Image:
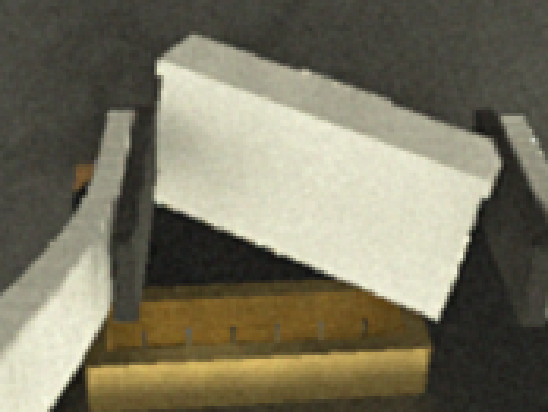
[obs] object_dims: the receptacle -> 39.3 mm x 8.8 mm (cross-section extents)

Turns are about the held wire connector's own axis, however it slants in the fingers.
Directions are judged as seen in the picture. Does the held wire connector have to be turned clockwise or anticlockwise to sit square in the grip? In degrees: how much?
anticlockwise, 24°
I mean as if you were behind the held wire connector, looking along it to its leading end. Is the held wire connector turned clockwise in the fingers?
yes
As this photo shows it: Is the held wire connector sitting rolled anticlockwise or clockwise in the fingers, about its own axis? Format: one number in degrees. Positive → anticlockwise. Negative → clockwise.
-24
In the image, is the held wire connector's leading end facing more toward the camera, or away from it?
away
